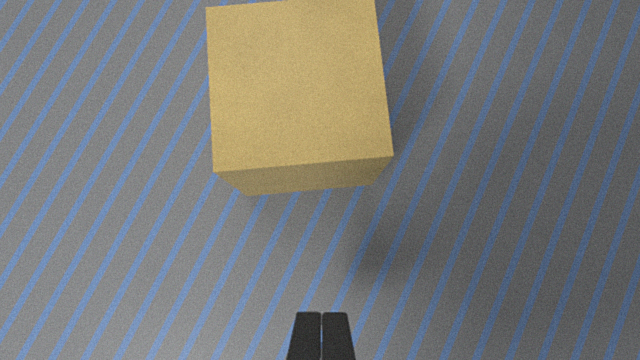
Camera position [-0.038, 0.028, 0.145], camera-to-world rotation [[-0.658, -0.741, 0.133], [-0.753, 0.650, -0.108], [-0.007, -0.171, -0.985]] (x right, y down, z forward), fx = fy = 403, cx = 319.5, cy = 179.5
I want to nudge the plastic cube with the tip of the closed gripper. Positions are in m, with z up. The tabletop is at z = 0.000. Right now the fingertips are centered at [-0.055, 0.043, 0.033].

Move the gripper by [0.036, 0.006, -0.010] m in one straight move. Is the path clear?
Yes.

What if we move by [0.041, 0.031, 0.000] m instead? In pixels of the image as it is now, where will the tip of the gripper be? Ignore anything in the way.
[135, 296]
